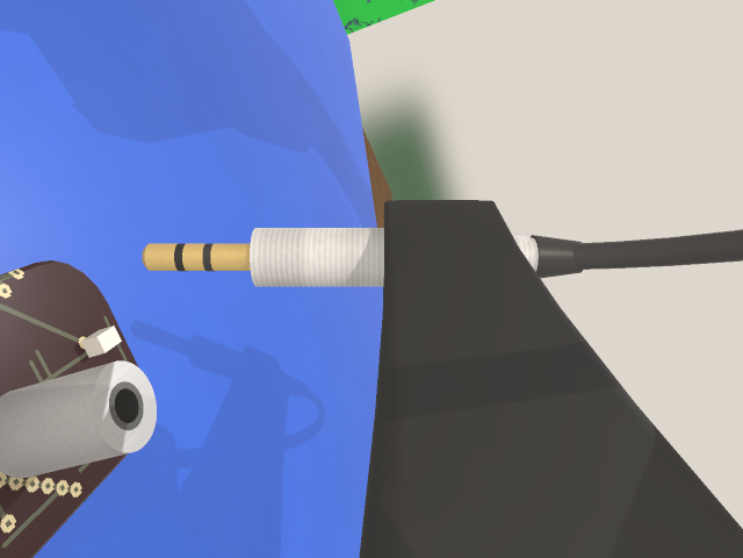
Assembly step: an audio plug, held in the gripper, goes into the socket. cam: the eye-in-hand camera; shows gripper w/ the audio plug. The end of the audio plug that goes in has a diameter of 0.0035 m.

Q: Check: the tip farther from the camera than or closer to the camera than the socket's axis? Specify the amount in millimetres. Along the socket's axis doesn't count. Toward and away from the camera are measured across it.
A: Farther, 6.1 mm
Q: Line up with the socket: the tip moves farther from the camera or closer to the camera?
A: Closer
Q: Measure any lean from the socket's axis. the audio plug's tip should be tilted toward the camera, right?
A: no
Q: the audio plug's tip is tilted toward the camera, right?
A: yes
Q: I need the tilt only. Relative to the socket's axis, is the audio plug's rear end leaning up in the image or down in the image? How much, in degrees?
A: Down, 16 degrees
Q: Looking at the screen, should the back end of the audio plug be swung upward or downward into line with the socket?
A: upward
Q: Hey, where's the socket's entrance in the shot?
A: [126, 405]
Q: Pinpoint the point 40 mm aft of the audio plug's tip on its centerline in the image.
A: [461, 257]
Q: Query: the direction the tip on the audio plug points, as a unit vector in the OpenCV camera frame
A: [-1.00, 0.00, 0.00]
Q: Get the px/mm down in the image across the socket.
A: 8.4
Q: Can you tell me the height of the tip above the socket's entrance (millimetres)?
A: 4.2 mm
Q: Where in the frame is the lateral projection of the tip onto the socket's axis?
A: [157, 397]
